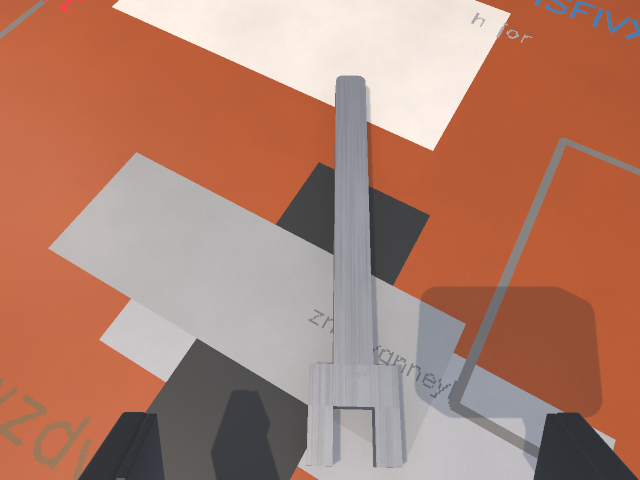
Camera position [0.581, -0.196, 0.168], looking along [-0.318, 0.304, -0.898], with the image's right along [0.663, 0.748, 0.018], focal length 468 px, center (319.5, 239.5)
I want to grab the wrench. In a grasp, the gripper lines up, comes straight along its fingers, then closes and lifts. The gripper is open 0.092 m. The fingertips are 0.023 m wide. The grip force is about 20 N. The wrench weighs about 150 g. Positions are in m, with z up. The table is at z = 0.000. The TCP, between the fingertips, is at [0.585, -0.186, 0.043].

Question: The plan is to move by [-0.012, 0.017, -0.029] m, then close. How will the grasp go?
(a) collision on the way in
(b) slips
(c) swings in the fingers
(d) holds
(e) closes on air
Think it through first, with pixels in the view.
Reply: Open fingertips: [212, 384] and [499, 384]
Their height above the table: 0.013 m
Way in: clear.
The fingers overlap it by 0.004 m from their tips.
Width at the pads: 0.029 m
Once gripped, the pads press on it head-on.
Weight: about 150 g
Center of mass: [351, 254]
The pads can hold that.
Answer: d
